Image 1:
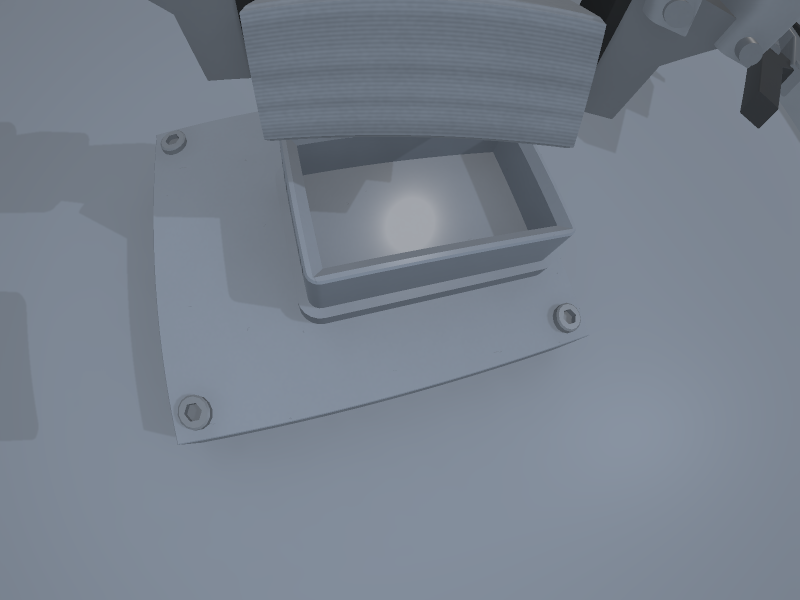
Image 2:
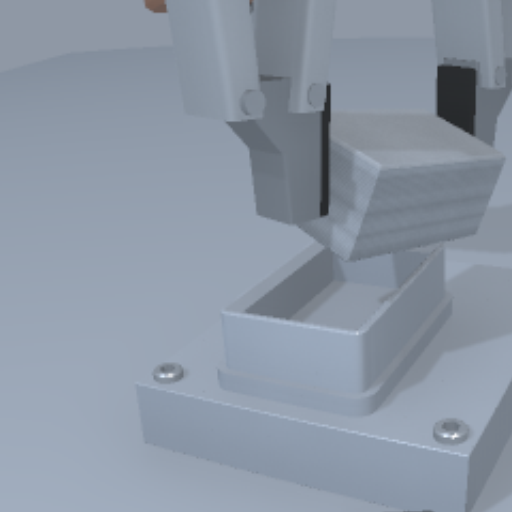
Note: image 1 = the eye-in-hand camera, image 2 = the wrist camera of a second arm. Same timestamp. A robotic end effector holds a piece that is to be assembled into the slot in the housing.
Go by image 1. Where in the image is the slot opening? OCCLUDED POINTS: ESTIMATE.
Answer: (433, 176)
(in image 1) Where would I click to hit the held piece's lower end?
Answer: (419, 103)
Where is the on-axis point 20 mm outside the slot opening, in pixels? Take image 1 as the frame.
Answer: (465, 101)
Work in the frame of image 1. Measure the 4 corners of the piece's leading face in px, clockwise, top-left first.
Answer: (303, 81), (529, 87), (567, 148), (271, 140)
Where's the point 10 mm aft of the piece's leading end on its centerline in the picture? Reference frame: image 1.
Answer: (421, 49)
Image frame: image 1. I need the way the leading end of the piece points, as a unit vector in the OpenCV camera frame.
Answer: [0.00, 0.61, 0.79]
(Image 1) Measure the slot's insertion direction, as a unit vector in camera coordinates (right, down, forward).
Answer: [-0.17, 0.31, 0.94]
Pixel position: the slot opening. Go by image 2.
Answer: (340, 274)
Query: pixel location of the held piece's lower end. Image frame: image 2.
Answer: (374, 220)
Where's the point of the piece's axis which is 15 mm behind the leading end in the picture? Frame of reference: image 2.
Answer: (396, 159)
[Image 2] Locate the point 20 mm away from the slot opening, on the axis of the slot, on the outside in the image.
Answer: (336, 189)
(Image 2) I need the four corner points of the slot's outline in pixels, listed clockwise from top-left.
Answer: (236, 307), (331, 235), (430, 245), (352, 325)
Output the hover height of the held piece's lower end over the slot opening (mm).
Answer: 12.4
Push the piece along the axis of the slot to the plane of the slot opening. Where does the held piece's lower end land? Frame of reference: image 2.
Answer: (376, 272)
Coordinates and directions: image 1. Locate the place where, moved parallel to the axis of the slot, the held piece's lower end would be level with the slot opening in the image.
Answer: (406, 148)
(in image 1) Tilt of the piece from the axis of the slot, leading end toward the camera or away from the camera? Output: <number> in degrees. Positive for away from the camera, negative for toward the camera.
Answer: -16
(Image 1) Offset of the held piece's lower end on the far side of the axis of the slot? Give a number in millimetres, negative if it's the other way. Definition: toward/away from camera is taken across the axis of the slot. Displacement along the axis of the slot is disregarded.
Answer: +4.4
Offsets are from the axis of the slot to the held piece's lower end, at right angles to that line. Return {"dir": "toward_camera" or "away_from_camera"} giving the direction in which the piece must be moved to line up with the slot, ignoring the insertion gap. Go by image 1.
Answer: {"dir": "toward_camera"}
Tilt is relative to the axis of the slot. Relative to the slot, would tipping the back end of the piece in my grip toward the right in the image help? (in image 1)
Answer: Yes
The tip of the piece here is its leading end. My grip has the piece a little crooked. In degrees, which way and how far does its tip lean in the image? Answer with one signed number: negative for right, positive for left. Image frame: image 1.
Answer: -14°
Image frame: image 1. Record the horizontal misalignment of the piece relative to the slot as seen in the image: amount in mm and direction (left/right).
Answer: 6.8 mm left
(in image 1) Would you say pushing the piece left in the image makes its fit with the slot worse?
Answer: Yes
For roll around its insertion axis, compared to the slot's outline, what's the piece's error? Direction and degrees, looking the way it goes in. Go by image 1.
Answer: Clockwise 19°
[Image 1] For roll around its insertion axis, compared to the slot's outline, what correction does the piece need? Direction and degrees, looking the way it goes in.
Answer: Counterclockwise 19°
